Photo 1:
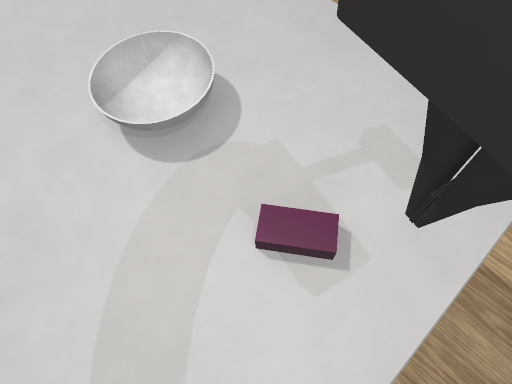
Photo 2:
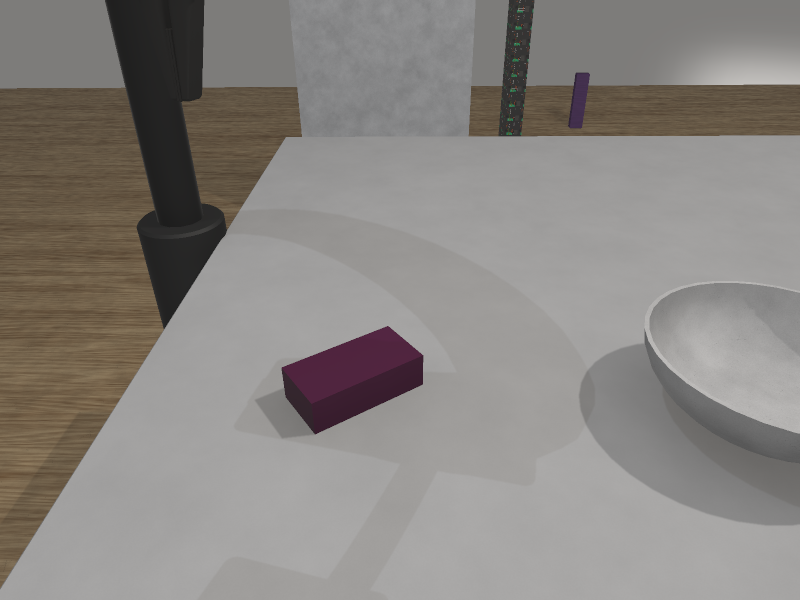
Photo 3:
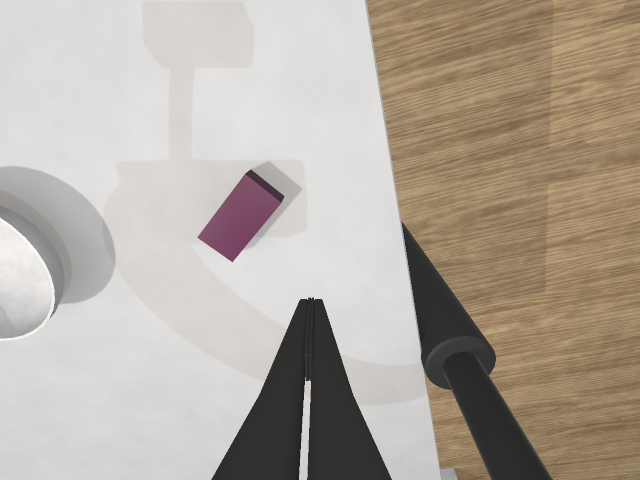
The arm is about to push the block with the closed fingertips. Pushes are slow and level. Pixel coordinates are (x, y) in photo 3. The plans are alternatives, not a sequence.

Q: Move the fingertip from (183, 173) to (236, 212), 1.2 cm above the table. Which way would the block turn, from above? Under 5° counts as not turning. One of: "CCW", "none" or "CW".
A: none

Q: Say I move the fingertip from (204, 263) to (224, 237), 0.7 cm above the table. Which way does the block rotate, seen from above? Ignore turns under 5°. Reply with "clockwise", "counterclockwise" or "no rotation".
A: no rotation

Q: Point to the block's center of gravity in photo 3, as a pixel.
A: (241, 216)

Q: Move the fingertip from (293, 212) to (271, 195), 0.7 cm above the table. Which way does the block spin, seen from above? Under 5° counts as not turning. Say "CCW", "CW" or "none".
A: CCW

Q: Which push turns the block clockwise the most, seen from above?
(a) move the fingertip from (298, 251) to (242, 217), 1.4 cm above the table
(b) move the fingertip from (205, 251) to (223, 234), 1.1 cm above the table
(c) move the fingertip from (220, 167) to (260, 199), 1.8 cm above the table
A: (c)
